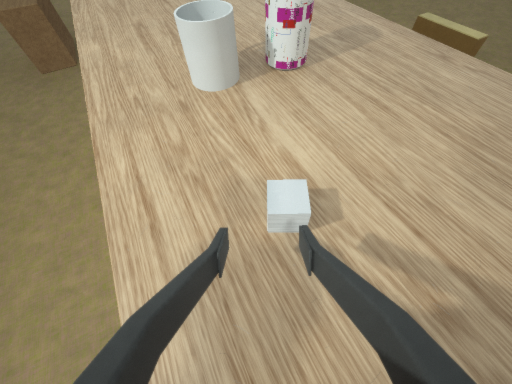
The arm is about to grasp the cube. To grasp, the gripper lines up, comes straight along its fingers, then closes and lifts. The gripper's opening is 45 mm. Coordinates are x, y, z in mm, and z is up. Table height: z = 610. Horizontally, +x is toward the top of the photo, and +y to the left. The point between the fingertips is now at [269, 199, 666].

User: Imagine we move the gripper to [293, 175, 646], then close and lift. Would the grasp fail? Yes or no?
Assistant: Yes

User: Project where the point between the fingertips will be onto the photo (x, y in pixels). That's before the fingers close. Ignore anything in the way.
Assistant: [293, 217]
